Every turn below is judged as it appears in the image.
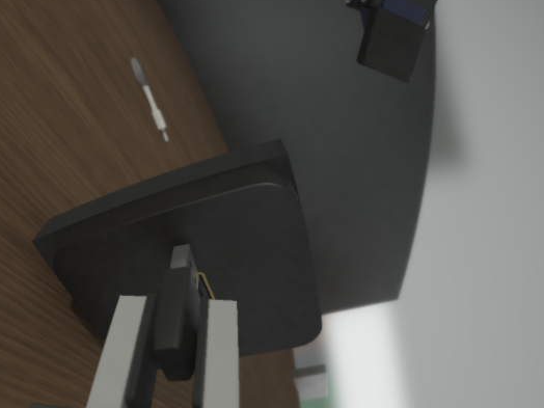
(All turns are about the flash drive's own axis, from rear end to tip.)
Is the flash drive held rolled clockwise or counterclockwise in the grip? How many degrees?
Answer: Counterclockwise, 14 degrees
